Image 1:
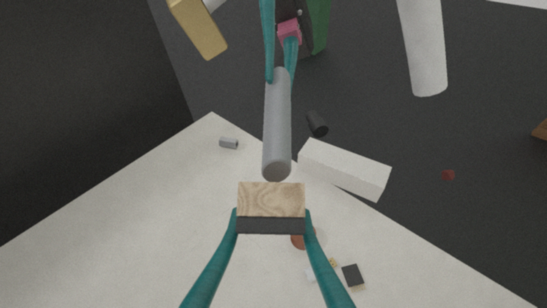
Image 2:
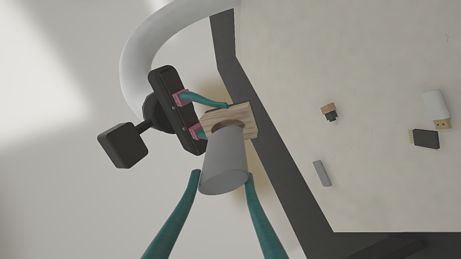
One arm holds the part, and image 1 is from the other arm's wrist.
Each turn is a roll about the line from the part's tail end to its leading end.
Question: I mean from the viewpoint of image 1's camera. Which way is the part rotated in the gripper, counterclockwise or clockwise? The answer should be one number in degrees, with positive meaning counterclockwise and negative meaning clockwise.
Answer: -27
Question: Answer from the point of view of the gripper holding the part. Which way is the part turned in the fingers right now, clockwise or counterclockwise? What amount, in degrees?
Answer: counterclockwise, 27°
